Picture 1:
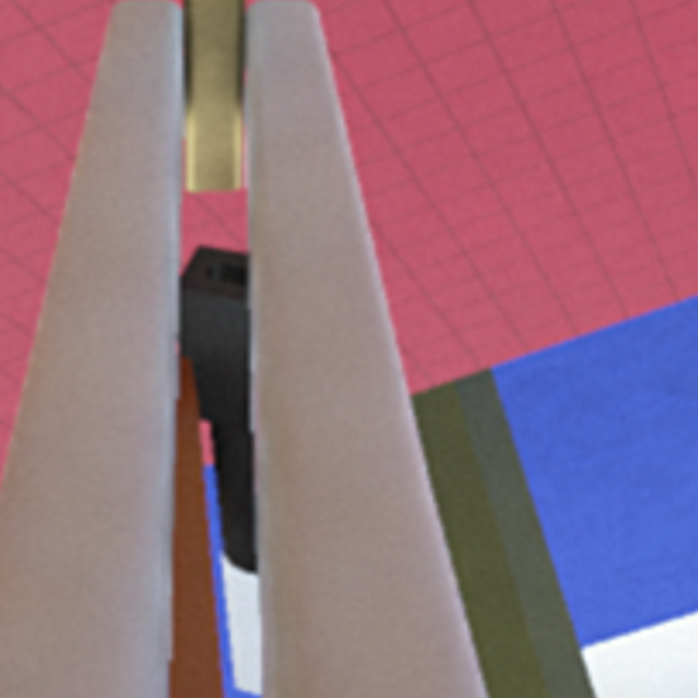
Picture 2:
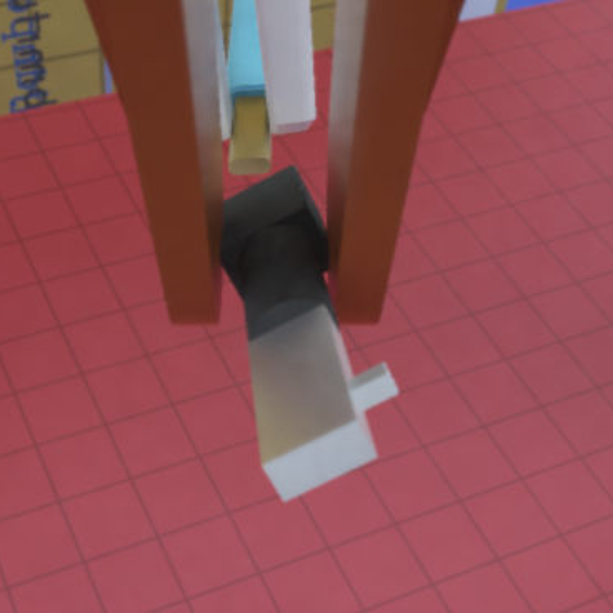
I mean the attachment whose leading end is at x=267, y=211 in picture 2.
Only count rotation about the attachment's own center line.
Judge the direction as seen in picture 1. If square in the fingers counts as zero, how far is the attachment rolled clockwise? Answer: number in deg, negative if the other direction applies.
27
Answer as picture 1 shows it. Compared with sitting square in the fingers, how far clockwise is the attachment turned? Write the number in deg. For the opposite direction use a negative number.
27
